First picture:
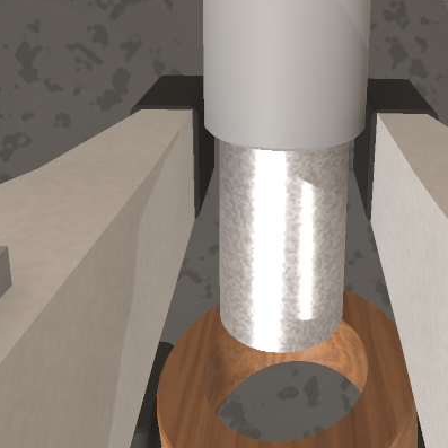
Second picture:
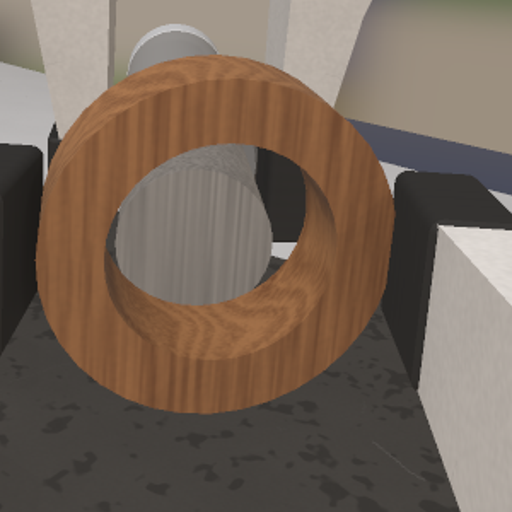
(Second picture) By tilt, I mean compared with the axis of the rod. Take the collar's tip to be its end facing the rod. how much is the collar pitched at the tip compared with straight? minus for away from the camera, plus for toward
+3°

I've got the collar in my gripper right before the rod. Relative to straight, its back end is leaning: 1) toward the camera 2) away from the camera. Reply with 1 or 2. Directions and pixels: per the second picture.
2

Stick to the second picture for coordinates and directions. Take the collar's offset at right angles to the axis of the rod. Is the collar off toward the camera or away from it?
toward

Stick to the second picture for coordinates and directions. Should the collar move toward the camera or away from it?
away

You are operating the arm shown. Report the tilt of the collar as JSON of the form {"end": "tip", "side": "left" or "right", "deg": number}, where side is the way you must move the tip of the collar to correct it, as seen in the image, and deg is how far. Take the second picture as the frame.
{"end": "tip", "side": "right", "deg": 6}

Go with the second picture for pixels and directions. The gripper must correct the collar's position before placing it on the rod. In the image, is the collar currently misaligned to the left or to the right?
To the right

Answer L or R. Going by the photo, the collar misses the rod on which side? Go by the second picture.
R

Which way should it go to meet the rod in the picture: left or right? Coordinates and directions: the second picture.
Left
